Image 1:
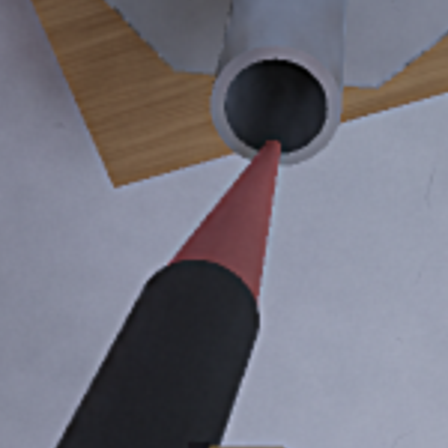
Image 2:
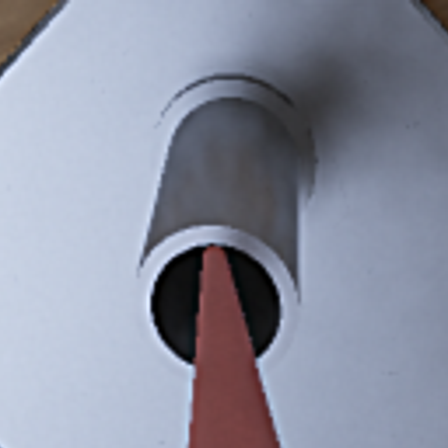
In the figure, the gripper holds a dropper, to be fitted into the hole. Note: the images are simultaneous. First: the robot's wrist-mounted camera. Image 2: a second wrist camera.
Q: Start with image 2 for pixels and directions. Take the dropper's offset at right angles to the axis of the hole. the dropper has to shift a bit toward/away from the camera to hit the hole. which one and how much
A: away, 5.2 mm
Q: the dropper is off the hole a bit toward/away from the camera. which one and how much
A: toward, 5.2 mm
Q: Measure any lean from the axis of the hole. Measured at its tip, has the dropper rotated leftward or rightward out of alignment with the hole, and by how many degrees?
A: Leftward, 6°
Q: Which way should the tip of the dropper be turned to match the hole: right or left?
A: Right
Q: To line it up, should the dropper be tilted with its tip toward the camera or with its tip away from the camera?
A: Tilt it 9° with its tip away from the camera.
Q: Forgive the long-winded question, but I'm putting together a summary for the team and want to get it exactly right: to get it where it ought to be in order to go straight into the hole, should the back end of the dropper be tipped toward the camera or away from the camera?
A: Toward
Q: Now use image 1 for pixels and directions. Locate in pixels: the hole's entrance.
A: (275, 107)
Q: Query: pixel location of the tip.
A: (272, 147)
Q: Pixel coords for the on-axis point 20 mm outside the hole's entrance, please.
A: (265, 185)
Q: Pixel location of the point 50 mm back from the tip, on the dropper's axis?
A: (205, 301)
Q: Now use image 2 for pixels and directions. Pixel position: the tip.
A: (214, 255)
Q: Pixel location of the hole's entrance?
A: (216, 308)
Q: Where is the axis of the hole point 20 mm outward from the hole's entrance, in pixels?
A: (207, 382)
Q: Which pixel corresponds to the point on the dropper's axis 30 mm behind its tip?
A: (231, 422)
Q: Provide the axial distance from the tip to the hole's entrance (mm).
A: 0.3 mm
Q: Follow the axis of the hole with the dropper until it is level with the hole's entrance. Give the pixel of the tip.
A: (214, 254)
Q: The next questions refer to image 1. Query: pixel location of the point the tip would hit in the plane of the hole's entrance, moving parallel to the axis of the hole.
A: (272, 146)
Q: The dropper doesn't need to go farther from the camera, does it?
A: No, it doesn't.
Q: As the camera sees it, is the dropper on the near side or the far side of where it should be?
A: the far side
